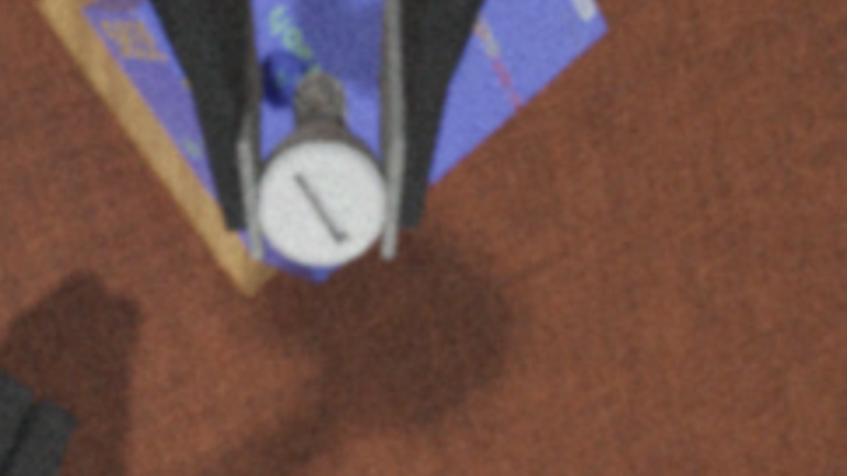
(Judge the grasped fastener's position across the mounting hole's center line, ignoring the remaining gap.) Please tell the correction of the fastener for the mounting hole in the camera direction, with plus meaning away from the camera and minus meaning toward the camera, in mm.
+9 mm
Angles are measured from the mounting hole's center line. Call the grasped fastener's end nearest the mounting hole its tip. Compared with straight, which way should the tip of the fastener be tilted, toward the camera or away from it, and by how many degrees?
Toward the camera, 25°
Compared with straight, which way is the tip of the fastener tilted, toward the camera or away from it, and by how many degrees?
Away from the camera, 25°
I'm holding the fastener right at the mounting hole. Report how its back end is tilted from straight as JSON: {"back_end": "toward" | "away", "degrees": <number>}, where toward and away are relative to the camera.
{"back_end": "toward", "degrees": 25}
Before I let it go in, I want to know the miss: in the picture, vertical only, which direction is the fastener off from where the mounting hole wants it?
Down
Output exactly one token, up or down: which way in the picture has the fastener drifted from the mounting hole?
down
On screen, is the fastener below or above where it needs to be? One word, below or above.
below
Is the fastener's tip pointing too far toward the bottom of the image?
No
